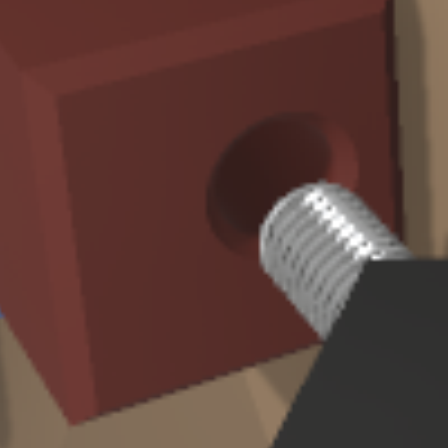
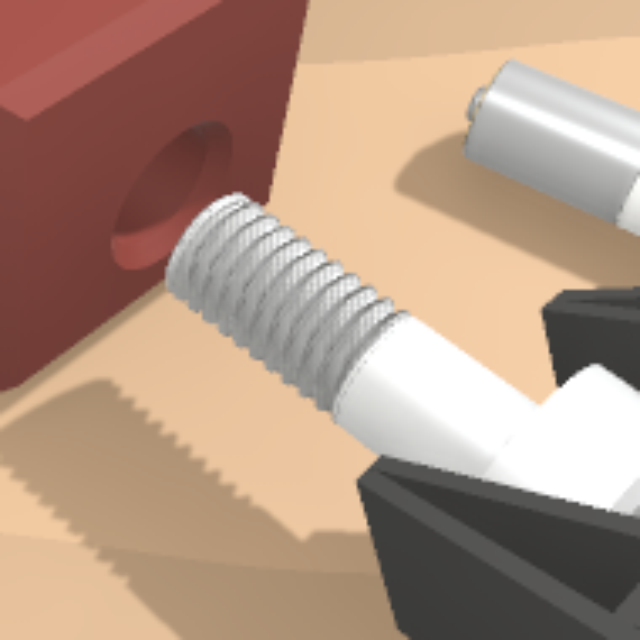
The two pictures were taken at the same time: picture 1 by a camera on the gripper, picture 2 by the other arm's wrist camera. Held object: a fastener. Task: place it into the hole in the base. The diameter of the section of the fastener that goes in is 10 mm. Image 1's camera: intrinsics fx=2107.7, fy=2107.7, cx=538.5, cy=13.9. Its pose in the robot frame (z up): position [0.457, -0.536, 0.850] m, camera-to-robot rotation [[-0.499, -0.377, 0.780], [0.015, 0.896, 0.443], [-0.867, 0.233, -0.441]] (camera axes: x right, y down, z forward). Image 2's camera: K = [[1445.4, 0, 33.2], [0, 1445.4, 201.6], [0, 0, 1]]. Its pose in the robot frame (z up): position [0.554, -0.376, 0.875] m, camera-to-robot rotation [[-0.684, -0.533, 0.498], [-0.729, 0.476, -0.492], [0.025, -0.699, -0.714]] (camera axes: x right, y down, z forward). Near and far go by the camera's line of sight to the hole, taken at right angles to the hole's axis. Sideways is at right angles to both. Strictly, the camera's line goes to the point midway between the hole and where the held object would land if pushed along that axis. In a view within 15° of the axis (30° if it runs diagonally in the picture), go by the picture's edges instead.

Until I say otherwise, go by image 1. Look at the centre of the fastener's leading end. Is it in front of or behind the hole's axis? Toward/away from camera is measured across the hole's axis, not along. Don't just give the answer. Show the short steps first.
Image 1: leading end at (309, 231), hole at (282, 186)
Image 2: leading end at (206, 243), hole at (173, 196)
Let g be the gap along the axis, d the offset away from image 1's camera, and s the offset to the right in image 1
s ≈ -0.9 mm
In image 1 it looks 4.4 mm out along the axis: 0.6 g + 0.8 d = 4.4
In image 2 it looks 4.2 mm out along the axis: 0.9 g - 0.05 d + 0.43 s = 4.2
Solving: g = 5.2 mm, d = 1.6 mm
Final answer: behind
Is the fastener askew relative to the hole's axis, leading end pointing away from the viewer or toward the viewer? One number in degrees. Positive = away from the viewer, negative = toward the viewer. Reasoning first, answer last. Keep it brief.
If it were straight, the fastener would be seen about 38° from end-on
It's seen about 39° from end-on
Its tail end leans 39 - 38 = 1° away from the viewer, so its leading end points toward the viewer
Final answer: -1
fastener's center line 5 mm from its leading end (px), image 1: (334, 259)
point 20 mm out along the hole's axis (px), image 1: (385, 297)
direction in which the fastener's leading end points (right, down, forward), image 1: [-0.50, -0.39, 0.78]
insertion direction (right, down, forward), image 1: [-0.50, -0.38, 0.78]
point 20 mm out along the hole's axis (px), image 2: (370, 339)
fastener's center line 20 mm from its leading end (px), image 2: (410, 396)
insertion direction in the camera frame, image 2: [-0.68, -0.53, 0.50]
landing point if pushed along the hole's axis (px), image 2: (158, 207)
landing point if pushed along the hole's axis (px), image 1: (285, 204)
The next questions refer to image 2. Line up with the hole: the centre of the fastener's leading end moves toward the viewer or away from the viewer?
away
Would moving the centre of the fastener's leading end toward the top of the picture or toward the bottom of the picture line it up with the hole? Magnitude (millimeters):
1.5 mm up
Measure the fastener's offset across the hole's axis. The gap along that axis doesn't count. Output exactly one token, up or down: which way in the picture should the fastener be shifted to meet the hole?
up
